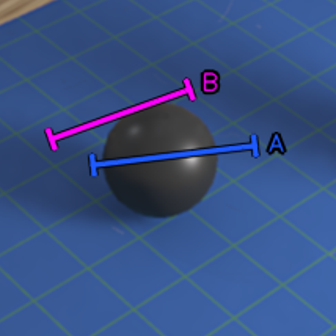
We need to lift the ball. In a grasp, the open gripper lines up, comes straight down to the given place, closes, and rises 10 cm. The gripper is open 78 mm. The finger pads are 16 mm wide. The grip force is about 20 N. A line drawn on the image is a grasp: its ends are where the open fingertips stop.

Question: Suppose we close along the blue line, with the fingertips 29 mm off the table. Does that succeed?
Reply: Yes.
